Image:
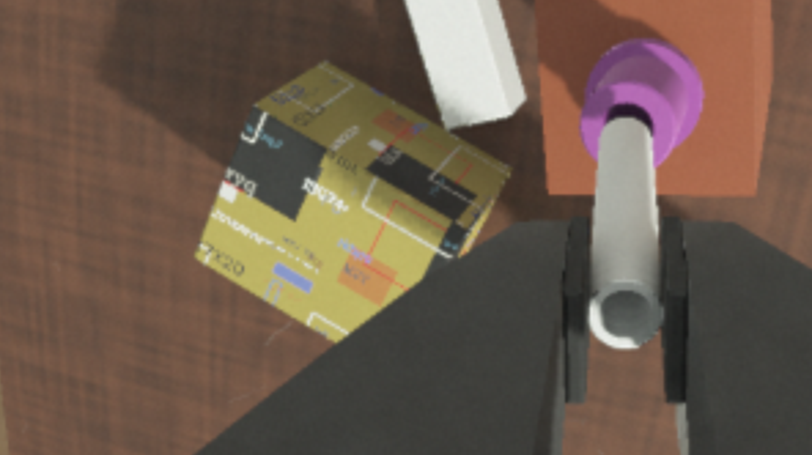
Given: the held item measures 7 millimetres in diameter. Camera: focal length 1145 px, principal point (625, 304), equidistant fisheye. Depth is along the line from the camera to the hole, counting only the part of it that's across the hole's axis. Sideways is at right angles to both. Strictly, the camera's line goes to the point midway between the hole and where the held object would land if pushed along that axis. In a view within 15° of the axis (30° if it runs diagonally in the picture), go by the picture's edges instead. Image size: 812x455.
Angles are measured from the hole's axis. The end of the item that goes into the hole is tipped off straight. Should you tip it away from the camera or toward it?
toward
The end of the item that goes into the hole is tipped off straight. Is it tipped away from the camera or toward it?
away
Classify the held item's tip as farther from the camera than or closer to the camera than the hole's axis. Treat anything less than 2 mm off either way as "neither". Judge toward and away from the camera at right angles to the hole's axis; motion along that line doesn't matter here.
neither
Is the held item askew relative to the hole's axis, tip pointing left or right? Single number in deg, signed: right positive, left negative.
-8
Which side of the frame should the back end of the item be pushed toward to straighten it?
Left
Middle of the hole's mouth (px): (627, 128)
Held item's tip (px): (625, 142)
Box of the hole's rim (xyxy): [600, 102, 654, 154]
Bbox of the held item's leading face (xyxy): [599, 117, 651, 166]
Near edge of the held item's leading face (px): (637, 120)
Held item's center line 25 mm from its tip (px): (625, 206)
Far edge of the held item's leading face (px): (613, 164)
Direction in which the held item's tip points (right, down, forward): [0.00, -0.42, 0.91]
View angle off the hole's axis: 19°
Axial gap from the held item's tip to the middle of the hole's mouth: 5.3 mm
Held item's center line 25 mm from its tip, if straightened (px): (591, 206)
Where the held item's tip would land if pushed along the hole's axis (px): (631, 131)
